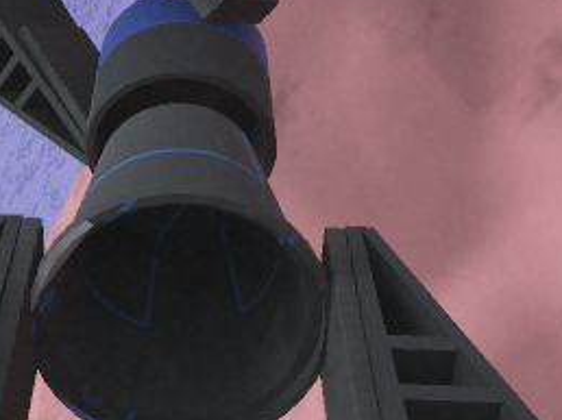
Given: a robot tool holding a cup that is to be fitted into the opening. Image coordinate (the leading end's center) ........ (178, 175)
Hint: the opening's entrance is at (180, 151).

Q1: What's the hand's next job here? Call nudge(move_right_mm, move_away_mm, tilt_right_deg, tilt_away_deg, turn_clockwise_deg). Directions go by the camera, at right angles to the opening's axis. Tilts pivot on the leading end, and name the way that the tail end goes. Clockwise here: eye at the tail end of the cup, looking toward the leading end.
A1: nudge(0.2, 3.0, -1, 9, 0)

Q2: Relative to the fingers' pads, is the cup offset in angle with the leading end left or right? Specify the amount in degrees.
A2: Left, 1.5°
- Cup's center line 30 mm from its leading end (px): (180, 303)
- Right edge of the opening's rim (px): (267, 155)
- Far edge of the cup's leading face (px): (176, 243)
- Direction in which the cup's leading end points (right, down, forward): [0.00, -0.33, 0.94]
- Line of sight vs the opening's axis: 37.2°
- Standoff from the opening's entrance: 9.7 mm
